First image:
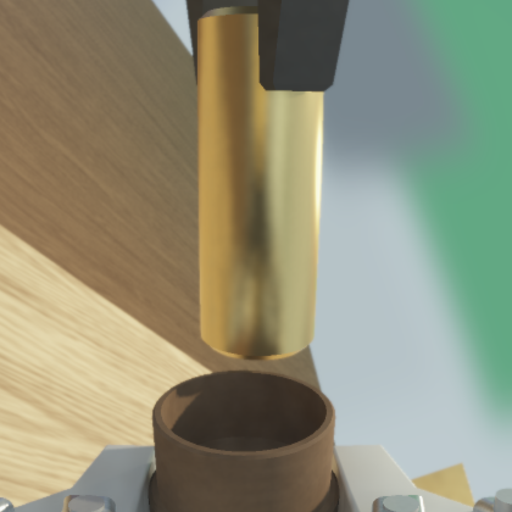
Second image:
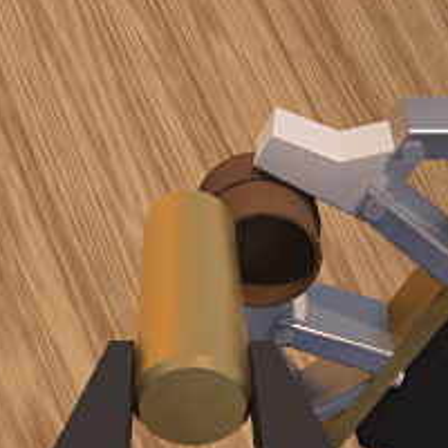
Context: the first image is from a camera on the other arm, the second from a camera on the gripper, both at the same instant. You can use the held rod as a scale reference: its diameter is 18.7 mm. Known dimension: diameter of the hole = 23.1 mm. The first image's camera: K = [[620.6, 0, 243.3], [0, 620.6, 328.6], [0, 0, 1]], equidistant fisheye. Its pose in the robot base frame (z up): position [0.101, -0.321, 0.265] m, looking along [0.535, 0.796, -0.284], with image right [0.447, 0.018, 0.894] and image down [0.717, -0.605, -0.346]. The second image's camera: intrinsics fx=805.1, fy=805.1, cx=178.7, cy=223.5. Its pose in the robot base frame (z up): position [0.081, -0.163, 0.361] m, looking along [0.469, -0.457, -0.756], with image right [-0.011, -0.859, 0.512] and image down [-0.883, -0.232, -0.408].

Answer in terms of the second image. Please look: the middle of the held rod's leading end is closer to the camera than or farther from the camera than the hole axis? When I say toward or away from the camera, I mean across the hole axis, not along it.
Closer
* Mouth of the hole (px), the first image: (243, 407)
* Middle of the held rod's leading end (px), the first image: (257, 340)
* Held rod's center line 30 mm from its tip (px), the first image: (259, 156)
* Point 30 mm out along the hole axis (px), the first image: (243, 190)
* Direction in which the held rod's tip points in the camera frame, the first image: [-0.01, 0.93, 0.37]
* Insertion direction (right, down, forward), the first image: [0.00, 0.93, 0.36]
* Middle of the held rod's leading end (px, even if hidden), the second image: (188, 226)
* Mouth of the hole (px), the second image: (262, 261)
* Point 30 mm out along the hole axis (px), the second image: (275, 354)
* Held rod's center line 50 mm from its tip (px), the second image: (192, 398)
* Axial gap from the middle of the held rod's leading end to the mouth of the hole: 2.5 mm
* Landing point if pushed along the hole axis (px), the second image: (189, 220)
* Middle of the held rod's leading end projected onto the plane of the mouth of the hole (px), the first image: (257, 353)

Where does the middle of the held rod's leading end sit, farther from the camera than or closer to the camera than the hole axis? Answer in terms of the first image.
Farther

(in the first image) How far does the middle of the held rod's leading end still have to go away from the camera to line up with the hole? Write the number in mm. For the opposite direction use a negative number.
-18.8
